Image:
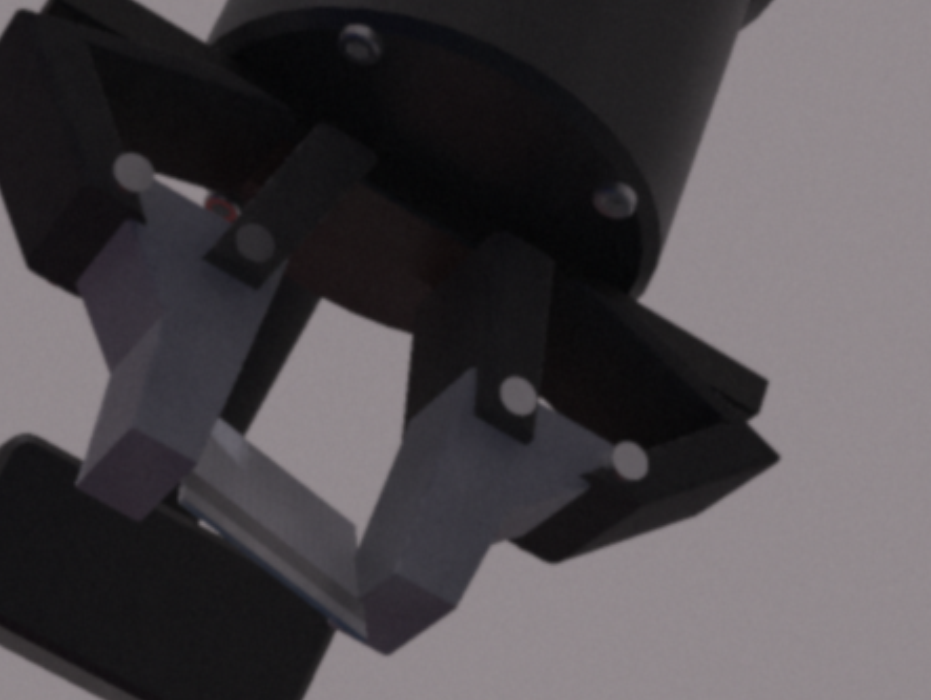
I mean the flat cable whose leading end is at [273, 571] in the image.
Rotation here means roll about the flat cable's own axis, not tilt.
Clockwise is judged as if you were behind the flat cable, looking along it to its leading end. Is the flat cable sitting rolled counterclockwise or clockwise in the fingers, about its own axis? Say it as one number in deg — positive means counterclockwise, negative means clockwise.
9
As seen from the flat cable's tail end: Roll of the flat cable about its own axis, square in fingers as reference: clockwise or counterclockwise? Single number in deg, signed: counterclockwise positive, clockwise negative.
9
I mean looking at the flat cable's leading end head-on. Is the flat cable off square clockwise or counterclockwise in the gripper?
clockwise
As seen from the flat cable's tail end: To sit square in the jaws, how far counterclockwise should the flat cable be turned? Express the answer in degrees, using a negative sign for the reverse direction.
-9
